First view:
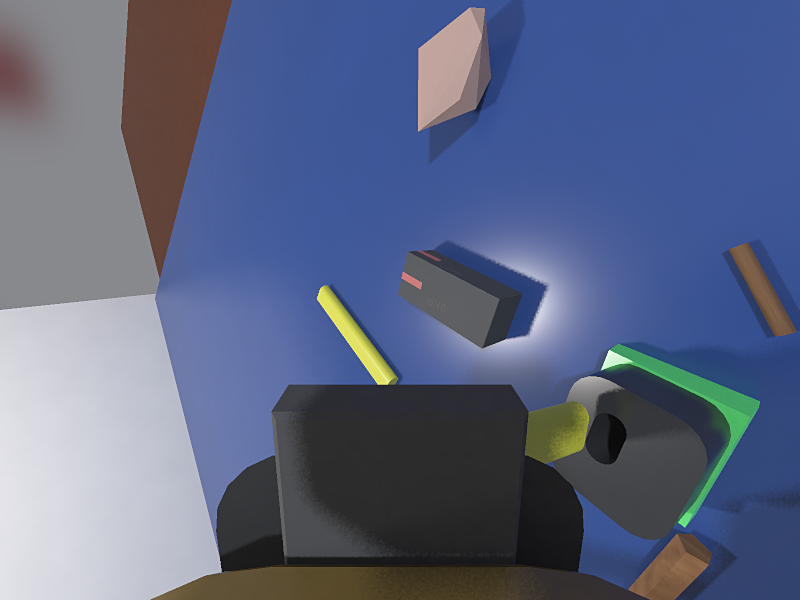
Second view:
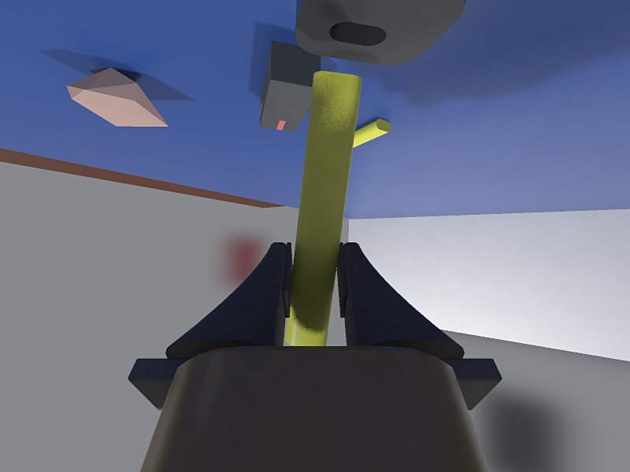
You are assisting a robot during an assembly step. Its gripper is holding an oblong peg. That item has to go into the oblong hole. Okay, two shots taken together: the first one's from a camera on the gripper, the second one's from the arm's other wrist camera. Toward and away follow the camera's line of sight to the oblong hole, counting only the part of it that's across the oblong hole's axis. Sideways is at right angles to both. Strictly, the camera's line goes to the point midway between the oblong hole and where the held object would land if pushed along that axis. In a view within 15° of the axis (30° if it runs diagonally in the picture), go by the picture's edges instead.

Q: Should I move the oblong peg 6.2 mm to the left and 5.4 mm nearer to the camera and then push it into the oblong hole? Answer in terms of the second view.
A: No. That move goes the wrong way. Swing the oblong peg's tail end 4 degrees to the right and 4 degrees nearer to the camera, pivoting on its tip. Twist it 11 degrees clockwise, as seen from its tail end. Move the oblong peg 6.2 mm to the right and 5.4 mm nearer to the camera. Then push it straight in.
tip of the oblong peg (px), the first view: (573, 426)
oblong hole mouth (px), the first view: (605, 438)
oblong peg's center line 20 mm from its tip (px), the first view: (536, 438)
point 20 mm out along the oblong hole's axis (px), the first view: (575, 457)
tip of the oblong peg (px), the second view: (337, 77)
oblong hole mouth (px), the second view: (357, 34)
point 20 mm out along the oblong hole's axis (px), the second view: (354, 95)
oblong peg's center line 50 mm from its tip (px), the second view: (321, 213)
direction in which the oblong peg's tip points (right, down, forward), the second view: [0.12, -0.98, -0.17]
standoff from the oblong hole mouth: 11.9 mm
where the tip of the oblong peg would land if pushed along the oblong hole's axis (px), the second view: (339, 43)
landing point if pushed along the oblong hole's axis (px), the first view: (591, 417)
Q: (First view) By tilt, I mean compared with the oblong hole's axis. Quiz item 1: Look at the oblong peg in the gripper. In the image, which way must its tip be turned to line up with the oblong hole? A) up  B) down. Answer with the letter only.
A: A
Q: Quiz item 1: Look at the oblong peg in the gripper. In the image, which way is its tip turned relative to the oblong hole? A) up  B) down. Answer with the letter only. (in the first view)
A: B
